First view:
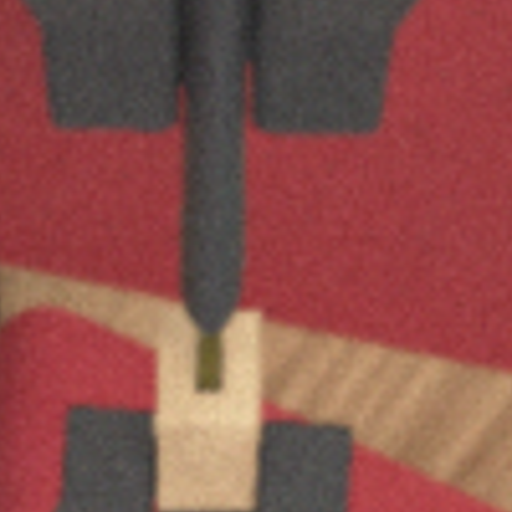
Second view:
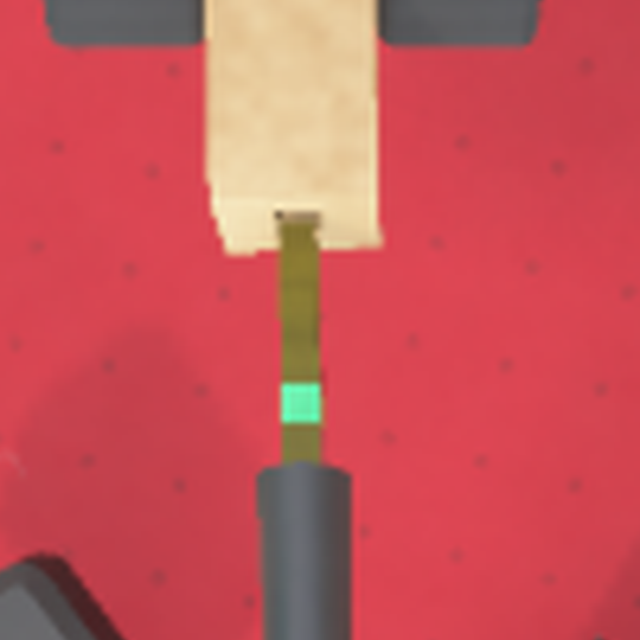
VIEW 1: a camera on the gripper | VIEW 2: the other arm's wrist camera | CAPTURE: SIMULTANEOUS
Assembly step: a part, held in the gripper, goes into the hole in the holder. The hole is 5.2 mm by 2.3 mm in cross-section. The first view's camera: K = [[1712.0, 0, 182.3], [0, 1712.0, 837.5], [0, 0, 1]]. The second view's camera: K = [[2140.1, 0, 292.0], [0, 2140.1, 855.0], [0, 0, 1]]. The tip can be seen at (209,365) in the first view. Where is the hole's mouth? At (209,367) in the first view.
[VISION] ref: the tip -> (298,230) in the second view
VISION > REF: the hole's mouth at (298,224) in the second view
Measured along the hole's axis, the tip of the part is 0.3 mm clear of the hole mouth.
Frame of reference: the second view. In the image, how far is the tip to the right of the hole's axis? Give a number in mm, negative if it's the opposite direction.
0
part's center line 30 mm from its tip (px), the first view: (214,124)
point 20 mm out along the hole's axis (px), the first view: (212,219)
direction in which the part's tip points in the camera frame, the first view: [0.00, 0.32, 0.95]
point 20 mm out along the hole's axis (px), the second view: (306,583)
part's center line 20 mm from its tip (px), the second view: (306,588)
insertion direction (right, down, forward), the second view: [-0.02, -1.00, -0.04]
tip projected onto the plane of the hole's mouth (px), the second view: (298,224)
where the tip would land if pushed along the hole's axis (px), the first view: (209,367)
